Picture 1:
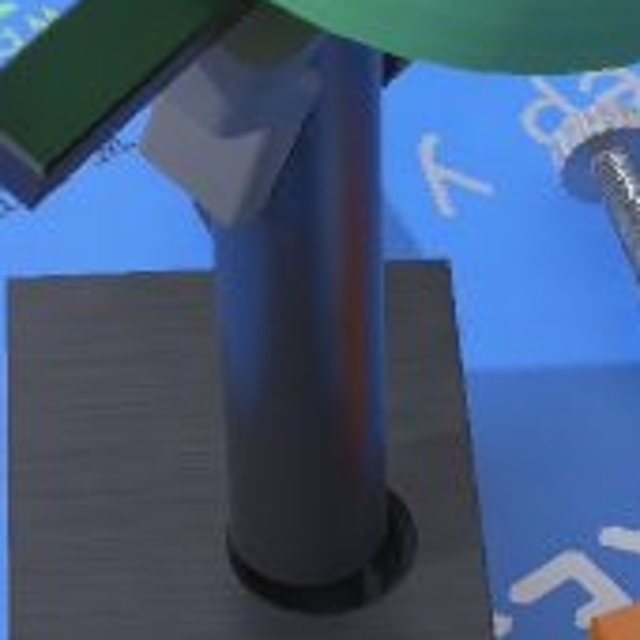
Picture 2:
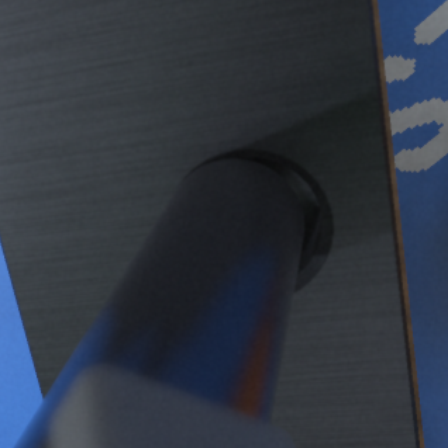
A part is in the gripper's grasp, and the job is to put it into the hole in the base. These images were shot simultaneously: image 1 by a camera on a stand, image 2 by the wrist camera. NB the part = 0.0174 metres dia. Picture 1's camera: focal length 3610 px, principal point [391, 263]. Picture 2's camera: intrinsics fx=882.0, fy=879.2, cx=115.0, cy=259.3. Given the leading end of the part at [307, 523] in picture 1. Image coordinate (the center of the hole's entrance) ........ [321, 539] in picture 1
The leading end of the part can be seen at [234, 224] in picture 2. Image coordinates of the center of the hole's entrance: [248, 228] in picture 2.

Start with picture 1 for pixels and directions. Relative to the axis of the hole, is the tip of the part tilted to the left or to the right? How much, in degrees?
Right, 1.5°

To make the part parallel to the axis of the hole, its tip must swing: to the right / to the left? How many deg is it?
Left, 1.5°

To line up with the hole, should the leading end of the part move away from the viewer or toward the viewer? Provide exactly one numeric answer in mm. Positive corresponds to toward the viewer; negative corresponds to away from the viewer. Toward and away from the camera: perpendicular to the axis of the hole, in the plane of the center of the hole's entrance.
+1.2

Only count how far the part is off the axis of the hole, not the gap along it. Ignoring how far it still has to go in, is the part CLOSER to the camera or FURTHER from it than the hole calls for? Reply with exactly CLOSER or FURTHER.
FURTHER

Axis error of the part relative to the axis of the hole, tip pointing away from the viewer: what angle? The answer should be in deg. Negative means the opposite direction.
-0.3
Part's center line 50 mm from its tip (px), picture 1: [297, 213]
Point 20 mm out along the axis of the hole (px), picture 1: [322, 424]
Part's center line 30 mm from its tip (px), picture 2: [194, 329]
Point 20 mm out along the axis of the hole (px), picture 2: [232, 292]
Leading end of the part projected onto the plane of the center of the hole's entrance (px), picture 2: [236, 220]
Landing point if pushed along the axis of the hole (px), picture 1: [307, 531]

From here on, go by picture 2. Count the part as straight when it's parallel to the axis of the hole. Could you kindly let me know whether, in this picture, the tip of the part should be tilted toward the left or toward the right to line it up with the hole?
The tip should be tilted toward the left.
